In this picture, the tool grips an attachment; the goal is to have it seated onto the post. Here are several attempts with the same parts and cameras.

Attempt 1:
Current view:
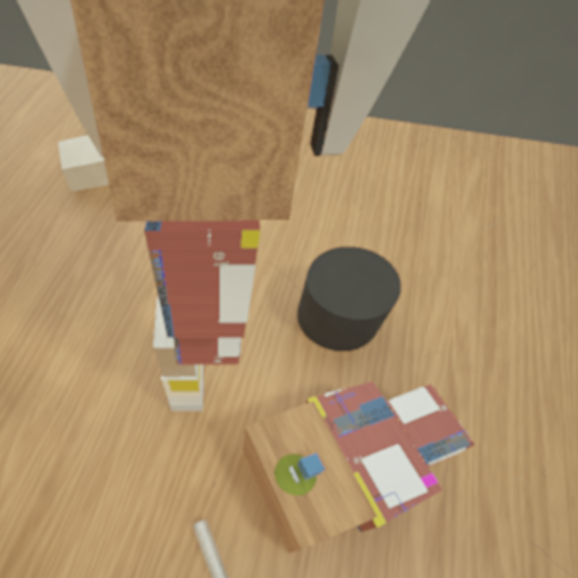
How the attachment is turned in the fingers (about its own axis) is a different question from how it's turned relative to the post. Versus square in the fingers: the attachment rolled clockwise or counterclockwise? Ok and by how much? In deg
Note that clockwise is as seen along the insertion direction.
0°
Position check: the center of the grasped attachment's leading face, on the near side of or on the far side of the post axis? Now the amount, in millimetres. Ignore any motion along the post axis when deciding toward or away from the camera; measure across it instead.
15.8 mm to the near side
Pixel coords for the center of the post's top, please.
(174, 320)
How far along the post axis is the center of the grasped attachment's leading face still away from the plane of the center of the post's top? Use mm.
13.0 mm

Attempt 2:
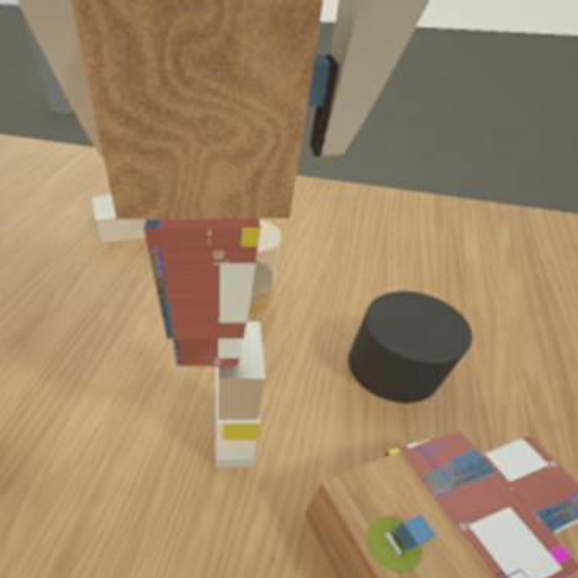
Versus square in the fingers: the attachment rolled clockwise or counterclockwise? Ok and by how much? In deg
0°
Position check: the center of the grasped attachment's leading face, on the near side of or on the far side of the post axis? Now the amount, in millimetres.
6.3 mm to the far side
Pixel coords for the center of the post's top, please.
(240, 348)
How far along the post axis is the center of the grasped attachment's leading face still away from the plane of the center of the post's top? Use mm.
0.6 mm

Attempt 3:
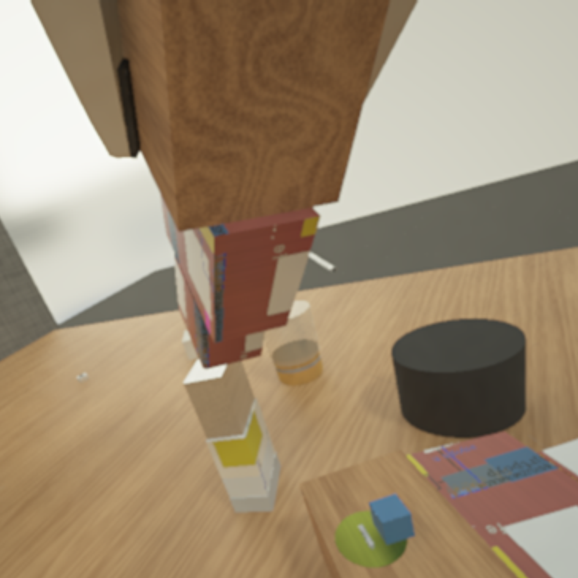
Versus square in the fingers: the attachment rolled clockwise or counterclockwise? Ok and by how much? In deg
18° counterclockwise
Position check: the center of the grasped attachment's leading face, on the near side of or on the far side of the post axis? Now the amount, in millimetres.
6.1 mm to the near side
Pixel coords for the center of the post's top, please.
(211, 363)
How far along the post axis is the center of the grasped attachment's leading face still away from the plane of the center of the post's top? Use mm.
12.6 mm

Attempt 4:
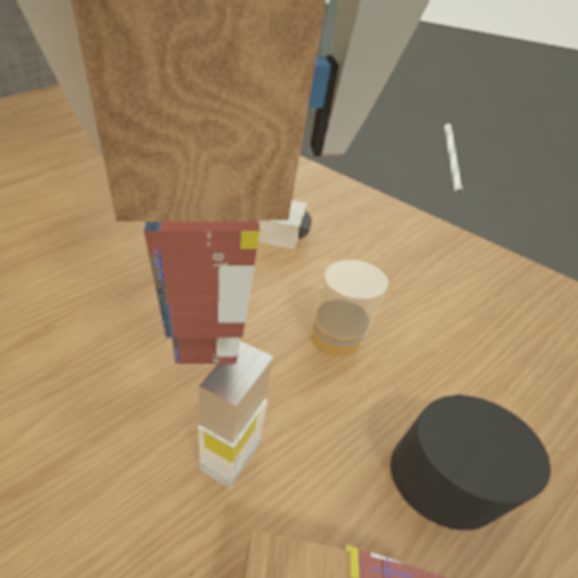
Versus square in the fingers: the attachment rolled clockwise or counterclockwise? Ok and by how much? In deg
0°
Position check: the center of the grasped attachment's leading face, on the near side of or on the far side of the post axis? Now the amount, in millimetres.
11.6 mm to the far side
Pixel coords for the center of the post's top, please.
(236, 370)
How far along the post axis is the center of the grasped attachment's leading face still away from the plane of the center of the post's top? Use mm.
7.3 mm
